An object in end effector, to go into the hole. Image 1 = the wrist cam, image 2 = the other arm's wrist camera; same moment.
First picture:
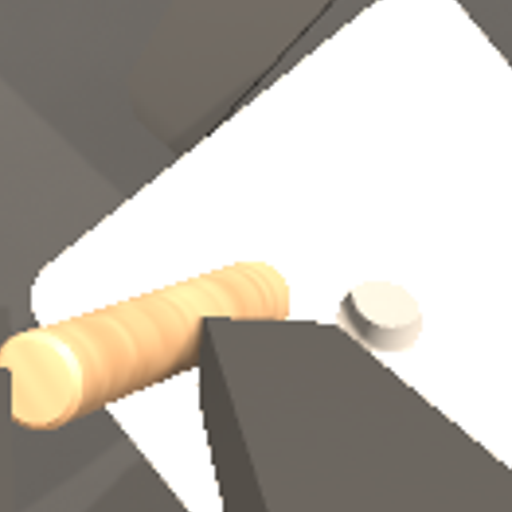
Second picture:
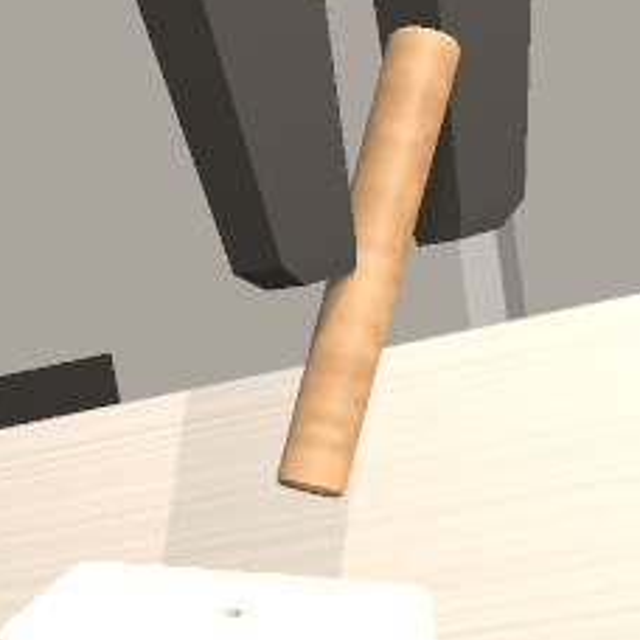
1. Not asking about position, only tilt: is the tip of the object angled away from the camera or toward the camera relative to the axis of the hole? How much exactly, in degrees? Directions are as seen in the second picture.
Toward, 9°
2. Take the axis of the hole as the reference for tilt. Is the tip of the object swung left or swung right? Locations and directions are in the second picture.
It's swung left.
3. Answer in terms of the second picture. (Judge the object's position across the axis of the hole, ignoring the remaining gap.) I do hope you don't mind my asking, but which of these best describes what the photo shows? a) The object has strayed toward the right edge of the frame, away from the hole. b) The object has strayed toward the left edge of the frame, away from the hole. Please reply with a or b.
a
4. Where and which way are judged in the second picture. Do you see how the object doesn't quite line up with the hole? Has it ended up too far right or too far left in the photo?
It's ended up too far right.
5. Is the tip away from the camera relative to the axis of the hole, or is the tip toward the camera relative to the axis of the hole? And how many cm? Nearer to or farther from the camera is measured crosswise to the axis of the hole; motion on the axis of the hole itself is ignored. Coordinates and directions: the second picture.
Away, 0.37 cm
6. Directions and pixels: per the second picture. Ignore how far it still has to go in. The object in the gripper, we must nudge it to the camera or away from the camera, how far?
To the camera, 3.7 mm.
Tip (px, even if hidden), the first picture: (254, 298)
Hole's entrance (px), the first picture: (379, 321)
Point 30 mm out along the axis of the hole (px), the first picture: (347, 407)
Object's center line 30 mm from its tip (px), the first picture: (73, 367)
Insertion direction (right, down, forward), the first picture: [0.29, -0.15, 0.94]
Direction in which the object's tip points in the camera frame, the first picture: [0.51, -0.12, 0.85]
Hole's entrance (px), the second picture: (204, 611)
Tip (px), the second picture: (308, 491)
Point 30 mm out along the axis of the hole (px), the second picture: (231, 218)
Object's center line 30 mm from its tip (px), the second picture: (407, 108)
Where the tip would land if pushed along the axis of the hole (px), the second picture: (298, 608)
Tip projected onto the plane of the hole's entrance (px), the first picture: (270, 277)
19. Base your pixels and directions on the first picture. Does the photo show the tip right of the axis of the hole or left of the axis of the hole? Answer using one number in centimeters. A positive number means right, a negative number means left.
-0.79
